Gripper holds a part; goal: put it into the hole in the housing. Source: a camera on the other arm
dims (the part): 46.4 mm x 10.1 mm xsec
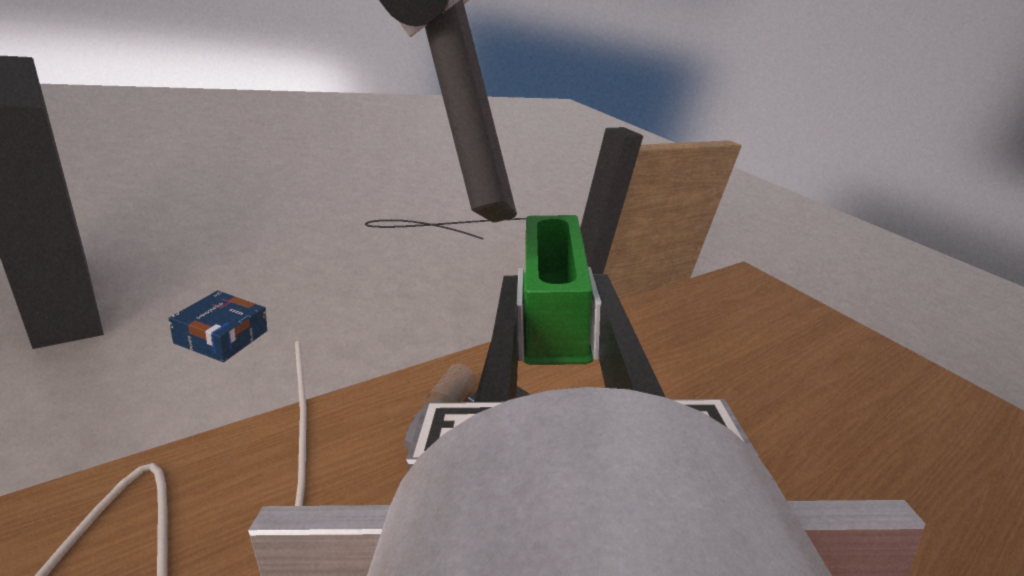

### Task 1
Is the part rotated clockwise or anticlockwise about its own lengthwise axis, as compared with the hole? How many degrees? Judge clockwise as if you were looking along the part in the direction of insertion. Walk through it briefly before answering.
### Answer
Across its leading end, its midline runs from [484, 218] to [510, 211]
Matched to the hole, that would run from [484, 218] to [510, 211]
So it's rolled about 0°
Answer: 0°
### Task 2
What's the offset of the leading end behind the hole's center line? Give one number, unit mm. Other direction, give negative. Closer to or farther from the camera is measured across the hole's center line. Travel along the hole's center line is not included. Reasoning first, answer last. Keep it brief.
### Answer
Leading end at [497, 214], hole at [554, 247]
Gap along the axis ≈ 11.1 mm
Pushed straight in, it lands at [498, 245]
Its miss has a component of 3.5 px away from the viewer
Scale that way ≈ 1.32 px/mm
Offset = 3.5 / 1.32 = 2.7 mm
Answer: +2.7
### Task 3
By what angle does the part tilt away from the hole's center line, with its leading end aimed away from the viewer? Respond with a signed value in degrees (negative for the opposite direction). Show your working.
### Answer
If it were straight, the part would be seen about 67° from end-on
It's seen about 97° from end-on
Its rear end leans 97 - 67 = 30° away from the viewer, so its leading end points toward the viewer
Answer: -30
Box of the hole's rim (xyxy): [536, 219, 576, 283]
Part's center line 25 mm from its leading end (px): [478, 139]
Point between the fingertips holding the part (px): [451, 10]
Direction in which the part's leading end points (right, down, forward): [0.25, 0.97, 0.03]
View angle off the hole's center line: 64°
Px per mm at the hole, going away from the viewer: 1.3
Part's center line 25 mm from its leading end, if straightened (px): [493, 136]
